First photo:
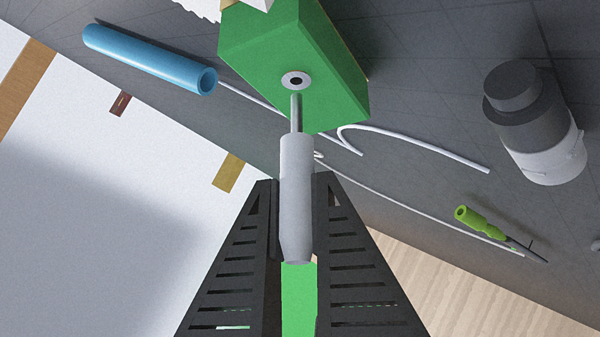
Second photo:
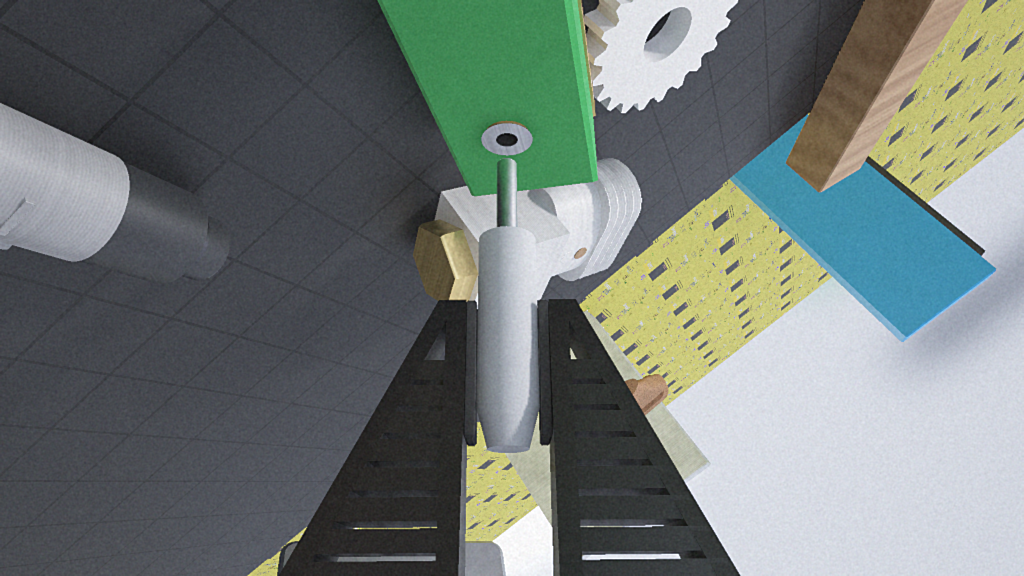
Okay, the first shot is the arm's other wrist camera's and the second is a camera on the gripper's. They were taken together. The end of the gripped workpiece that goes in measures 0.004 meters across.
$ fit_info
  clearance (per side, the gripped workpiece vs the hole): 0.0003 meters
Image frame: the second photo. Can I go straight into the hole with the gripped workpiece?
Yes. It's lined up and straight, so slide it straight in.
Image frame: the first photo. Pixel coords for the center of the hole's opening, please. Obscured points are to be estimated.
[296, 80]
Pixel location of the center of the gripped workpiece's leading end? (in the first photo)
[296, 94]
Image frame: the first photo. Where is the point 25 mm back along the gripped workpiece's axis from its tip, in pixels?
[297, 159]
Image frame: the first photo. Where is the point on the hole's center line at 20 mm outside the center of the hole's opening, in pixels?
[296, 130]
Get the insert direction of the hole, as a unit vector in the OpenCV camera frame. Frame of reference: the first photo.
[-0.01, -0.91, 0.41]
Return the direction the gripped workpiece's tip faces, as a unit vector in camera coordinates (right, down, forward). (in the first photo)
[-0.01, -0.91, 0.41]
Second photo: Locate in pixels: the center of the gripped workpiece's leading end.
[506, 162]
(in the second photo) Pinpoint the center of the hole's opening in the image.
[507, 139]
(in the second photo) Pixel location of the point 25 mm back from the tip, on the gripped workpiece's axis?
[507, 273]
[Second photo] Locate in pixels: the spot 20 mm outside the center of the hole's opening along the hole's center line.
[507, 224]
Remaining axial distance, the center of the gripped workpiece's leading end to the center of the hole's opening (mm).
5.7 mm
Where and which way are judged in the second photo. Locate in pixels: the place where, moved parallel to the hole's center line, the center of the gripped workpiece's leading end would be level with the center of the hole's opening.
[506, 139]
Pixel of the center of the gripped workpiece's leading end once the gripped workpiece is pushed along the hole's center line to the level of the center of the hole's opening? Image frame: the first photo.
[296, 81]
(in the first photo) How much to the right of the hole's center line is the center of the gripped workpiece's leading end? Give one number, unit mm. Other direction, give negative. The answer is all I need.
0.2
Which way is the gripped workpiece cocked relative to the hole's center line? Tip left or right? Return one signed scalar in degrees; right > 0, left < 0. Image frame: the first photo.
0
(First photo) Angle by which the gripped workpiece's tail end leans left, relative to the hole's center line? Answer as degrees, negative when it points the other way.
0
